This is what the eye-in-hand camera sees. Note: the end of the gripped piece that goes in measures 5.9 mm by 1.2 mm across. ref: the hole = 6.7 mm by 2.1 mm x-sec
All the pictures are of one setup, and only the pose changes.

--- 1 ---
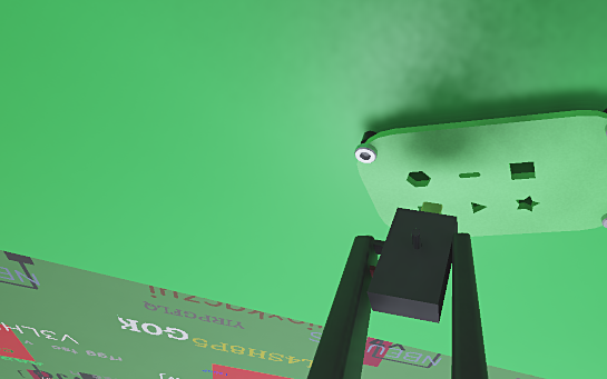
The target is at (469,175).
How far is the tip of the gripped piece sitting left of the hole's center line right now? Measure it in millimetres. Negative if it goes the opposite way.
10

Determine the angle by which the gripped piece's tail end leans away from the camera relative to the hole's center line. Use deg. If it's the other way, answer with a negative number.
1.5

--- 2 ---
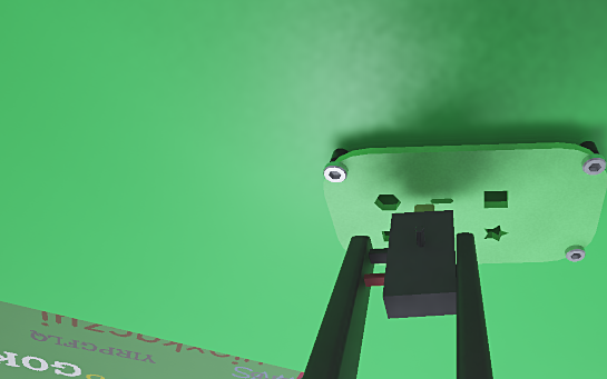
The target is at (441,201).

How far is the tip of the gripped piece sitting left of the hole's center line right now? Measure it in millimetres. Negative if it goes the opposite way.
5

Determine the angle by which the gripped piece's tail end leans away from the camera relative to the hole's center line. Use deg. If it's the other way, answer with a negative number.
-0.2

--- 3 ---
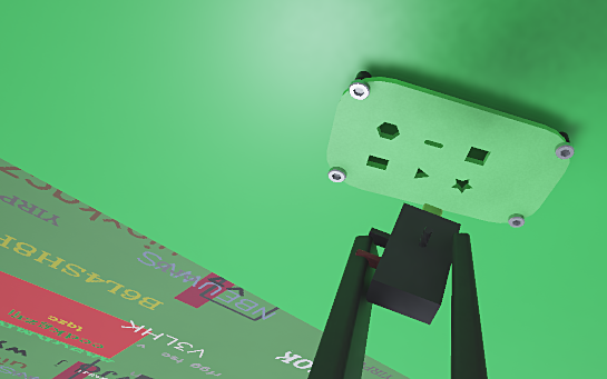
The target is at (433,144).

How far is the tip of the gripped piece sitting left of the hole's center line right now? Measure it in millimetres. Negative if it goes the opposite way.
-2

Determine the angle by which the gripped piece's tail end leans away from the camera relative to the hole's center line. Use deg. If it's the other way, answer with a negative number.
-2.5

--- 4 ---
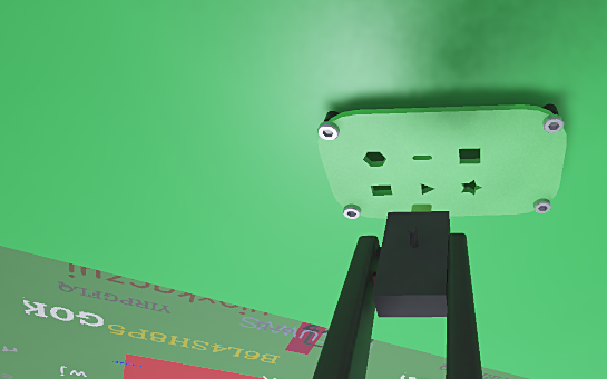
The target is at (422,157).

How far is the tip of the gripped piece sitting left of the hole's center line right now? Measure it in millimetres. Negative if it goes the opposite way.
-1

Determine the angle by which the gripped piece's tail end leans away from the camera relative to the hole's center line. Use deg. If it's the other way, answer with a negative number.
-1.3

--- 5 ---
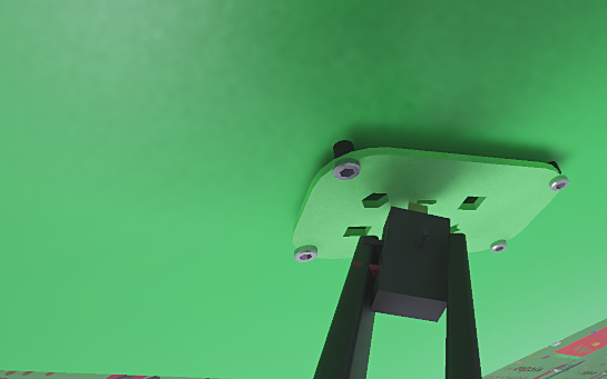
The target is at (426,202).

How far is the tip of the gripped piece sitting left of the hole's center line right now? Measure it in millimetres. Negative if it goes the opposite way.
3

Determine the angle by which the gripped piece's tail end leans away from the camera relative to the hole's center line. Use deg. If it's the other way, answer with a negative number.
-11.7

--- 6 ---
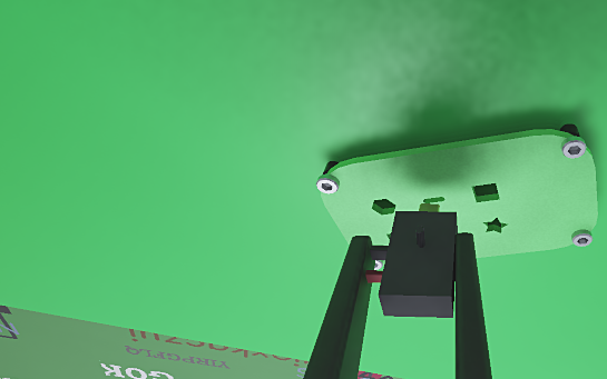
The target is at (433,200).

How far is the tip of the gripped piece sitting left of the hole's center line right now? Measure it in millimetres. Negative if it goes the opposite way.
1

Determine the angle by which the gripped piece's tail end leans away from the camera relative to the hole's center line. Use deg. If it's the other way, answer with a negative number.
0.4

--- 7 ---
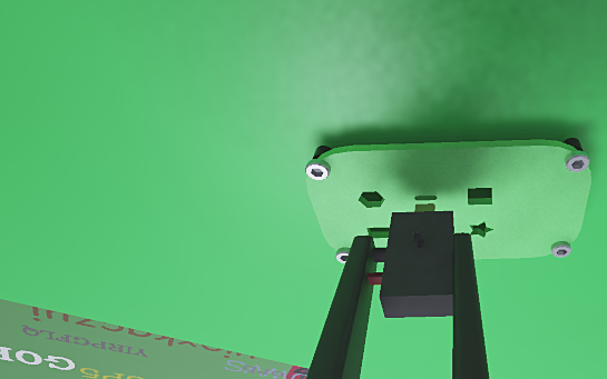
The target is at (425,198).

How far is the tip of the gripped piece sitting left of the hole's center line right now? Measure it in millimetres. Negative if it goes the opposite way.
0

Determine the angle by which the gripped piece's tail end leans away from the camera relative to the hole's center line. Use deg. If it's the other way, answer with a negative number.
0.0

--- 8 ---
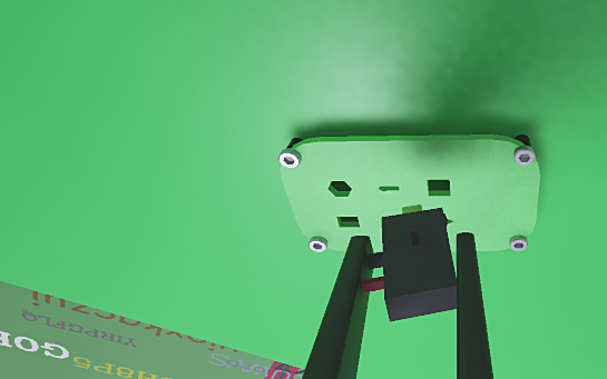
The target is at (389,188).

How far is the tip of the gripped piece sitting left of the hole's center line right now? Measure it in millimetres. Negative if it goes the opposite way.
-8
